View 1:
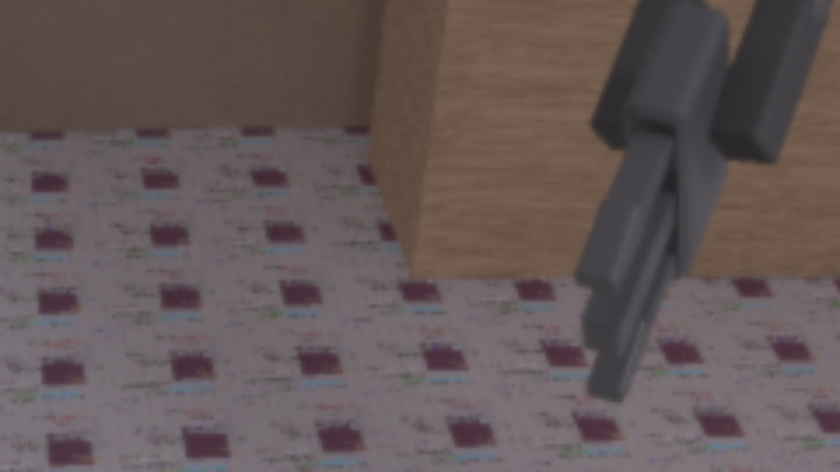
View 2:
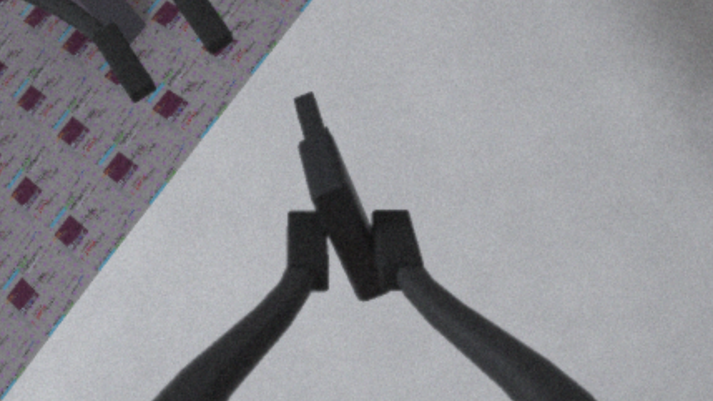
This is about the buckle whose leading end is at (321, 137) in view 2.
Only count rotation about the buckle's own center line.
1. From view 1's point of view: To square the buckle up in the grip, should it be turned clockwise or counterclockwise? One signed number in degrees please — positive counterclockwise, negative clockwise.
20.4
